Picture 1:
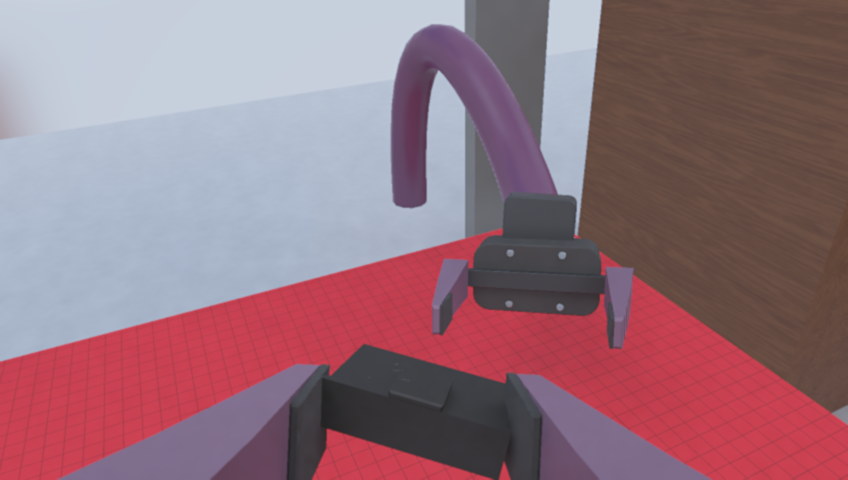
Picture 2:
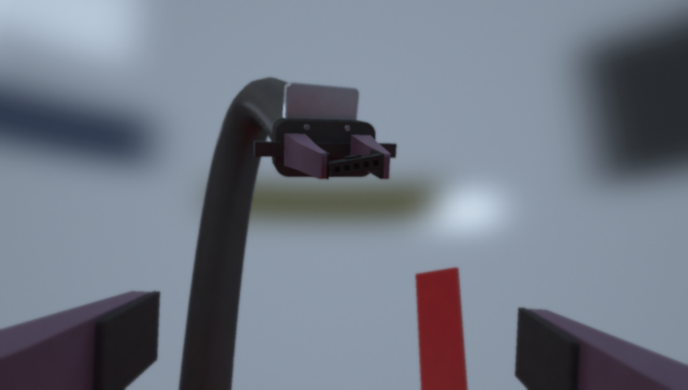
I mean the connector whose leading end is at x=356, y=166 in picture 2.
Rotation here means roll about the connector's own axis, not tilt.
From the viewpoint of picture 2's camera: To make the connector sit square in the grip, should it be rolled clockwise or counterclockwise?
clockwise

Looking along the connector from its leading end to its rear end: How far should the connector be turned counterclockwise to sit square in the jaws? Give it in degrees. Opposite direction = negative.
-10

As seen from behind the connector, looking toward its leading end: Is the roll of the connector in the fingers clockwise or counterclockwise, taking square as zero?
clockwise

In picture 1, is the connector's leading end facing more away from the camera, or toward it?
away

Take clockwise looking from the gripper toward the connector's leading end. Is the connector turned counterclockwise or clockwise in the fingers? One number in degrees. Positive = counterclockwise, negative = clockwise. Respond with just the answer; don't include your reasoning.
-10
